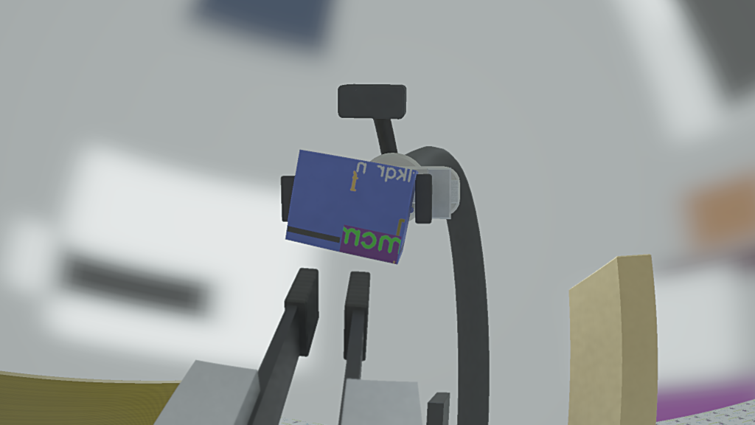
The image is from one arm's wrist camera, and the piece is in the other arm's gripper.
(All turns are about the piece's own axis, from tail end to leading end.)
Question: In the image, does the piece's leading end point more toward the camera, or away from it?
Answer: Toward
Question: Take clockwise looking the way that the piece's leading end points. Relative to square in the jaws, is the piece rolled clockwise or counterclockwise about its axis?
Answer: Counterclockwise
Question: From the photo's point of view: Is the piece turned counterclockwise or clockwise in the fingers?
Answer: Clockwise
